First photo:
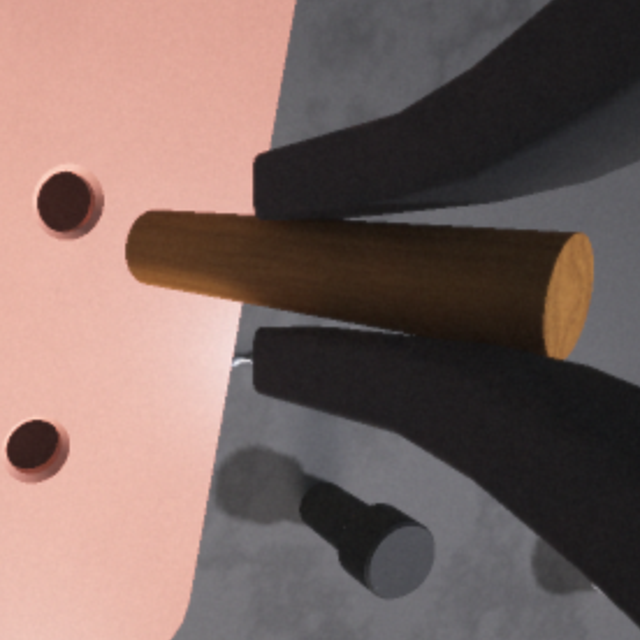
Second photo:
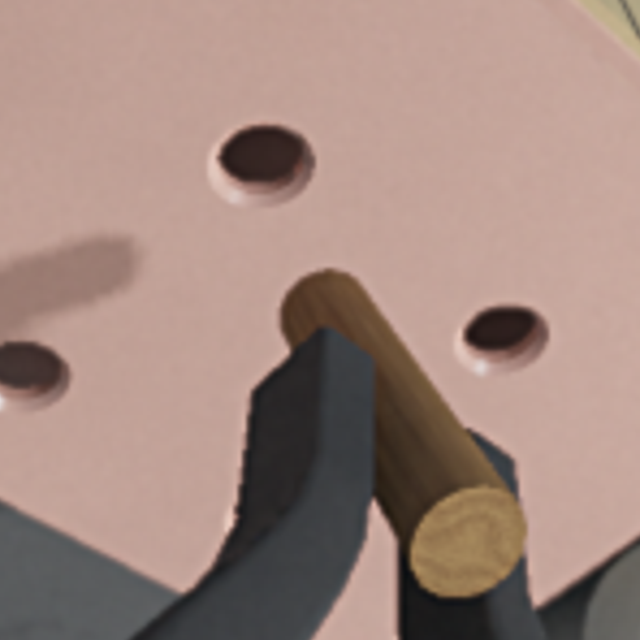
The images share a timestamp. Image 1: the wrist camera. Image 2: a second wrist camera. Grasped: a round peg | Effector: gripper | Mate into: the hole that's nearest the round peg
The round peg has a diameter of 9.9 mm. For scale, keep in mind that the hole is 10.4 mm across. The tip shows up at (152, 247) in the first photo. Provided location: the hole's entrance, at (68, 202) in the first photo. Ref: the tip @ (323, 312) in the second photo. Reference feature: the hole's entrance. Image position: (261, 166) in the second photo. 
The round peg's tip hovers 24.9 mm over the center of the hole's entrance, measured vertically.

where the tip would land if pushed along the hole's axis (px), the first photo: (81, 228)
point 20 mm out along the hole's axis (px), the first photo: (120, 211)
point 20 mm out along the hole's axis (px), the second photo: (273, 279)
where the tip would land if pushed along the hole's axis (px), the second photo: (302, 169)
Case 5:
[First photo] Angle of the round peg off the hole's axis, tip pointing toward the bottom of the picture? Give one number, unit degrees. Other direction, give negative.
5.4
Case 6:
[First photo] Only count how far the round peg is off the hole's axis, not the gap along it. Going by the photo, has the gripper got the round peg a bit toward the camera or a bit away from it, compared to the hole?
A bit away from the camera, 3.3 mm.
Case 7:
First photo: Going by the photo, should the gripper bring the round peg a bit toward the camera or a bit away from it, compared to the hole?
A bit toward the camera, 3.3 mm.
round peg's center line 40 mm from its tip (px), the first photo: (539, 294)
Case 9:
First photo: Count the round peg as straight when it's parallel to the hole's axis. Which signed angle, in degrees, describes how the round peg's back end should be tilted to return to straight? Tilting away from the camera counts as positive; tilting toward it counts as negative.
-18.0°
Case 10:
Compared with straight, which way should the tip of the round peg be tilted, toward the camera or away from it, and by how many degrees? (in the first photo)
Away from the camera, 18.0°
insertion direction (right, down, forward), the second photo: [-0.13, -0.54, 0.83]
